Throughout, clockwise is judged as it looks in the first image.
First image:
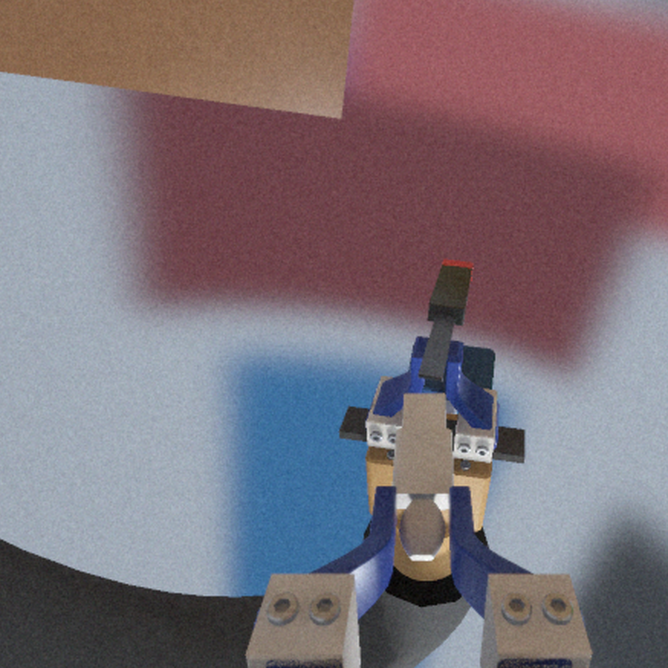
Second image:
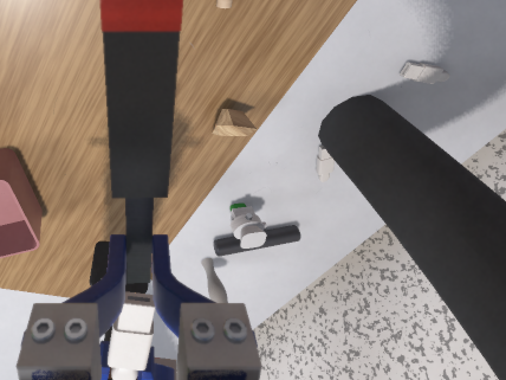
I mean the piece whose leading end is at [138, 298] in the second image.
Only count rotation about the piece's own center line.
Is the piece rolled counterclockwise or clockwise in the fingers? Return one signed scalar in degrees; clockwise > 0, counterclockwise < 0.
0
